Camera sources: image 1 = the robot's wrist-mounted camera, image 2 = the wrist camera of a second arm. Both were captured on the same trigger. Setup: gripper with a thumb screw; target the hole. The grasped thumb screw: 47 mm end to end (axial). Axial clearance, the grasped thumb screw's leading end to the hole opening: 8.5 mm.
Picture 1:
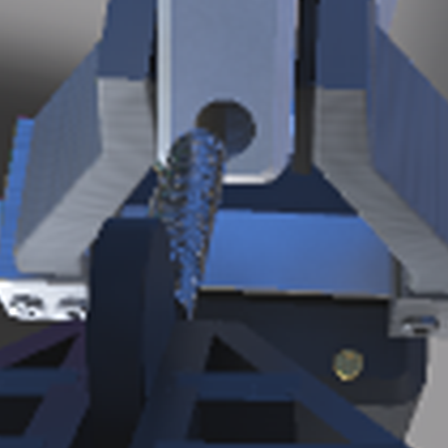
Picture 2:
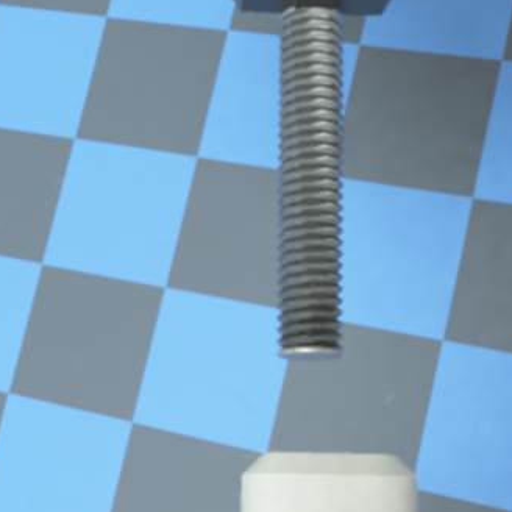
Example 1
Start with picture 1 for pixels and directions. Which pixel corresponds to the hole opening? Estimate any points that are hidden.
[224, 128]
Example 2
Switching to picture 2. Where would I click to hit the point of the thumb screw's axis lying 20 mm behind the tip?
[310, 137]
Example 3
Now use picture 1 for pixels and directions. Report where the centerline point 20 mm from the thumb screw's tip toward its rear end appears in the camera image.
[172, 249]
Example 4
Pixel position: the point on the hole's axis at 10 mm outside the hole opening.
[215, 166]
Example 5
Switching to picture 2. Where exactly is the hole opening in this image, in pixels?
[330, 455]
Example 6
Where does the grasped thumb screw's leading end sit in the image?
[309, 357]
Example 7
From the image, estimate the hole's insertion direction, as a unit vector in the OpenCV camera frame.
[-0.02, 0.99, -0.14]
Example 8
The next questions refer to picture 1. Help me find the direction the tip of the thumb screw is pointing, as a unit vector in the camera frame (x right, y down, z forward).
[-0.01, -0.44, 0.90]
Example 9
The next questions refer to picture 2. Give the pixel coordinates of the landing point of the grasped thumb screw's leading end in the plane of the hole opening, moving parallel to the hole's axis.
[309, 454]
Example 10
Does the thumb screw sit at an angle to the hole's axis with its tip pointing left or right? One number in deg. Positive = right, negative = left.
0
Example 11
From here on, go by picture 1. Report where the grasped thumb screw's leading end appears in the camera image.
[198, 156]
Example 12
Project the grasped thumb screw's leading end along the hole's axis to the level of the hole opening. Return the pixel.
[207, 125]
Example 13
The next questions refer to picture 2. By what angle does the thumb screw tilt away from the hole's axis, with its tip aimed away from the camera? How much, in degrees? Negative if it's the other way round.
0
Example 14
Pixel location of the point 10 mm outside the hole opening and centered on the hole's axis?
[330, 339]
